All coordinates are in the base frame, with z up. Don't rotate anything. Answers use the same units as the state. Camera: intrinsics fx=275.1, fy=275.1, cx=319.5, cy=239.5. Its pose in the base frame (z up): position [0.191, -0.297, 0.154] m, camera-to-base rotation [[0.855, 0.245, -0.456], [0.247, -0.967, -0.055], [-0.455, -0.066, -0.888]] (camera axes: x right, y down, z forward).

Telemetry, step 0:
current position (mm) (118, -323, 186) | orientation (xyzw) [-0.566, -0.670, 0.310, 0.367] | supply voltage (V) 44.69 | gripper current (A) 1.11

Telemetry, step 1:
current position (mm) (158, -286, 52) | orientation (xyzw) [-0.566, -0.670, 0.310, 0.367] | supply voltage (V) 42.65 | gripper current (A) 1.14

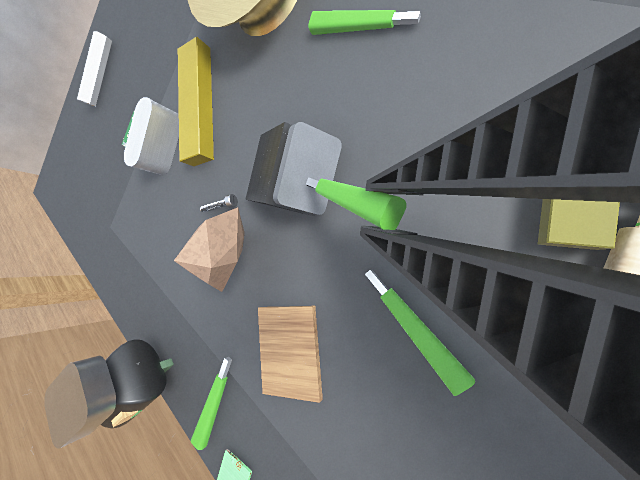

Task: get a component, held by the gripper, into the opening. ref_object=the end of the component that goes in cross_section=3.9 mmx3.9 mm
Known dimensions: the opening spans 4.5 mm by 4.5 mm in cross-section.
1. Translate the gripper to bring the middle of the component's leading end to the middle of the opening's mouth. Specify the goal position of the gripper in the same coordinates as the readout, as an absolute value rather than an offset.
(157, -286, 49)

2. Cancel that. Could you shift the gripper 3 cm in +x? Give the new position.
(188, -286, 52)

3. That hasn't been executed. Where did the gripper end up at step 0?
(118, -323, 186)

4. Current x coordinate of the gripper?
158

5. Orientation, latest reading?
[-0.566, -0.670, 0.310, 0.367]
